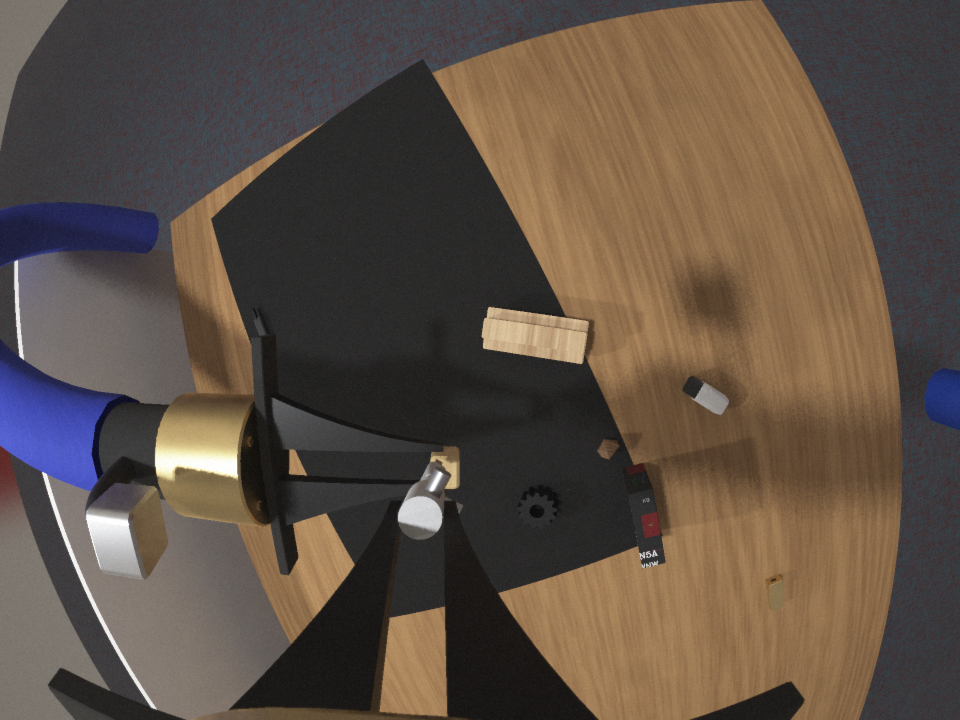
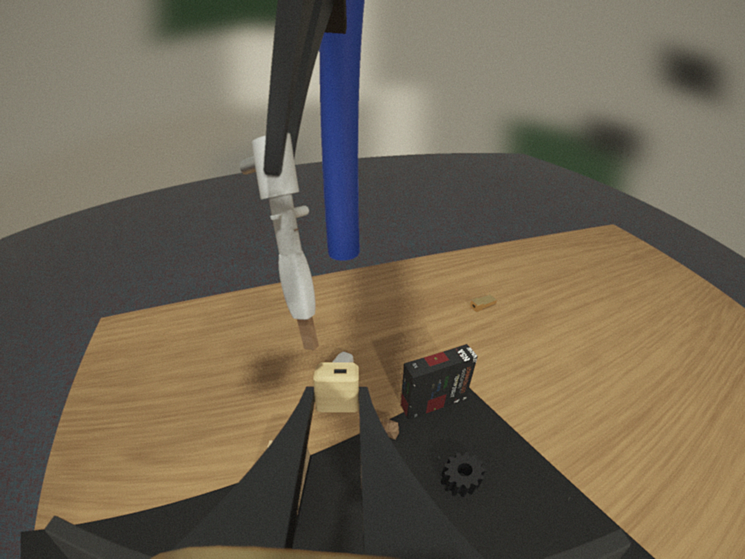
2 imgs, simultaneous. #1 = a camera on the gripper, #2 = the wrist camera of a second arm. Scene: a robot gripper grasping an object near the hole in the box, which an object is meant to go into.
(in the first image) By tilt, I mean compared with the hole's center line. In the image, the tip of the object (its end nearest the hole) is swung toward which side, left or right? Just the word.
right
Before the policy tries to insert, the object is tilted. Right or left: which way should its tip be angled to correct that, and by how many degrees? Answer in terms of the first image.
Left, 2 degrees
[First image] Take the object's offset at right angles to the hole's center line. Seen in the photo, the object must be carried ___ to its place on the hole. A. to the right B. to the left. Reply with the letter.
A
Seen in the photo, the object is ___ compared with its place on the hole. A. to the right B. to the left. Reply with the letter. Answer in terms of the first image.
B
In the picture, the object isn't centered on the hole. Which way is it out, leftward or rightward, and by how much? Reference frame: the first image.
Leftward, 2.7 mm
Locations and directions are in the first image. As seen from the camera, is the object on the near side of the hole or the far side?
near
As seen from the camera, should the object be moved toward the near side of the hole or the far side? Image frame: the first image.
far
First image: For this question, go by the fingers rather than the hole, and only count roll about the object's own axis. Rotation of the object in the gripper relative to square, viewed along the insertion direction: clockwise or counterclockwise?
Clockwise
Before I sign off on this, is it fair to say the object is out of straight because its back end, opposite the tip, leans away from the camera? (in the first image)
No
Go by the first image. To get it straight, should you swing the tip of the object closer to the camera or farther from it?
closer
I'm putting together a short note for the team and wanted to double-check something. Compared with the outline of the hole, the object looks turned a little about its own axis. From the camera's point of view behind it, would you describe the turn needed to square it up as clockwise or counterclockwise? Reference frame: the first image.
Counterclockwise
